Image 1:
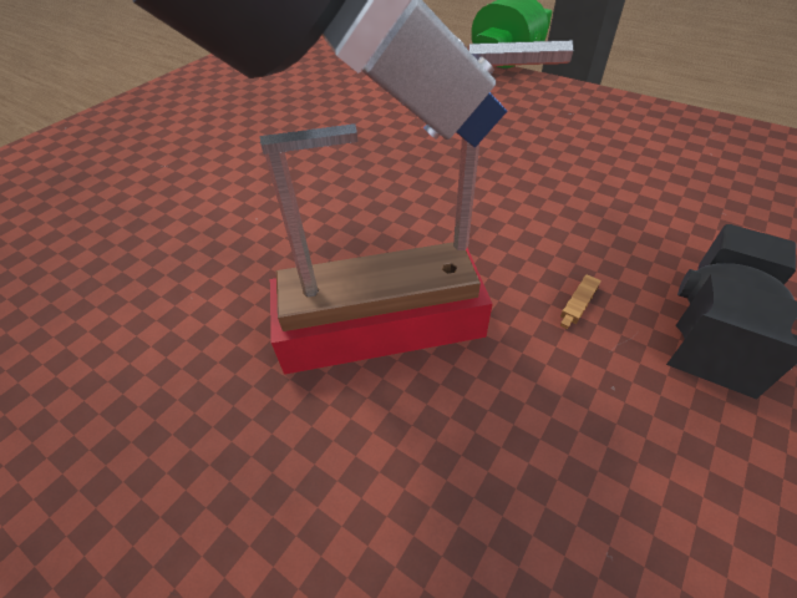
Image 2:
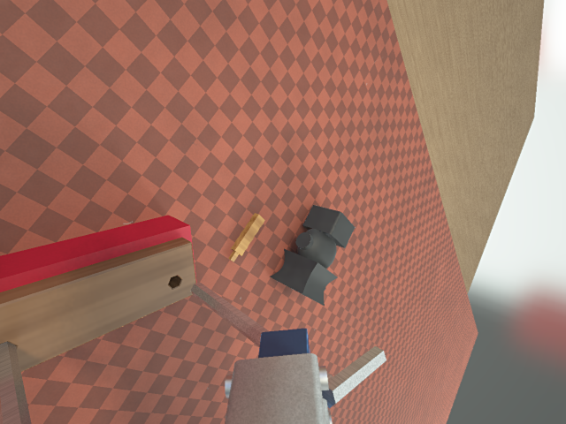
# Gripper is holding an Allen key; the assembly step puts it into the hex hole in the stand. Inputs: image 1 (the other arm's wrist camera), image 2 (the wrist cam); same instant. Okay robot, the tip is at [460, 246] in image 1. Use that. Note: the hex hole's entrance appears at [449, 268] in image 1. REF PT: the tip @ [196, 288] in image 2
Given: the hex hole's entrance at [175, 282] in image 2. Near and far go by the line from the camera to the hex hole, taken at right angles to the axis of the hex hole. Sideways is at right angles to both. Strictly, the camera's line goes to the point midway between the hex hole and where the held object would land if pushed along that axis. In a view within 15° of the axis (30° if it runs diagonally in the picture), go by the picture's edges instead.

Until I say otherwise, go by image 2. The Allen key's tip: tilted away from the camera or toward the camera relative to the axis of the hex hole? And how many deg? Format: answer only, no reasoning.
0 deg
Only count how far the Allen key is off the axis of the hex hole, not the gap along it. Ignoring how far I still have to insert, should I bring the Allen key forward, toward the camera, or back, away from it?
I should bring it forward.
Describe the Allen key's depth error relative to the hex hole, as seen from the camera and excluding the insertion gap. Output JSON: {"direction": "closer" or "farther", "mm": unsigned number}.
{"direction": "farther", "mm": 2.6}
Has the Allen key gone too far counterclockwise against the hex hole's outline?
No
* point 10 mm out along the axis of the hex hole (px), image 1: [450, 250]
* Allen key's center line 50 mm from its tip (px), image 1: [471, 134]
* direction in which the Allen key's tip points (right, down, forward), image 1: [0.03, 0.66, 0.75]
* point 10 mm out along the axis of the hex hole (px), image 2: [185, 290]
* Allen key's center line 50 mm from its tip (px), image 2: [272, 345]
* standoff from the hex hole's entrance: 11.6 mm
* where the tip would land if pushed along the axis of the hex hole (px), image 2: [183, 279]
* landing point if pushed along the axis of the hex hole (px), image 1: [458, 266]
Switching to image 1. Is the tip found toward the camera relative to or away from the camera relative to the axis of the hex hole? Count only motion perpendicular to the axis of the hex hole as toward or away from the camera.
away
